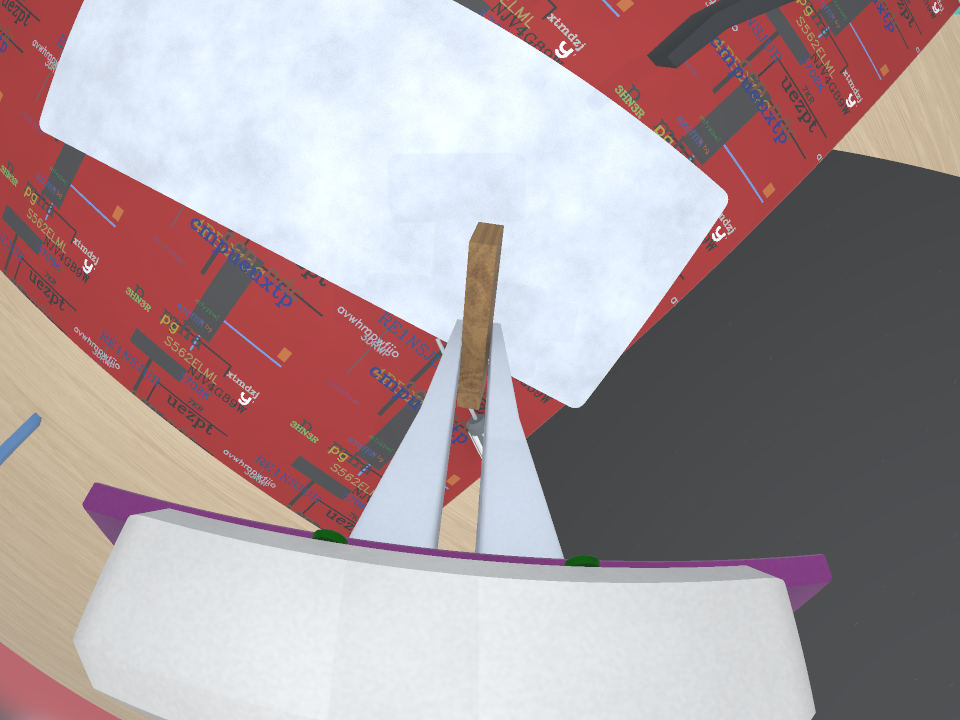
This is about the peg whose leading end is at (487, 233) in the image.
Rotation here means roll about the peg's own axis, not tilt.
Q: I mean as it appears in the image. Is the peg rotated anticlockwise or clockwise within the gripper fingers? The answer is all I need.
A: Clockwise
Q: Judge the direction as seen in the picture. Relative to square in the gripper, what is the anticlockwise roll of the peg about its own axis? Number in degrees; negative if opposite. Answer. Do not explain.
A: -7
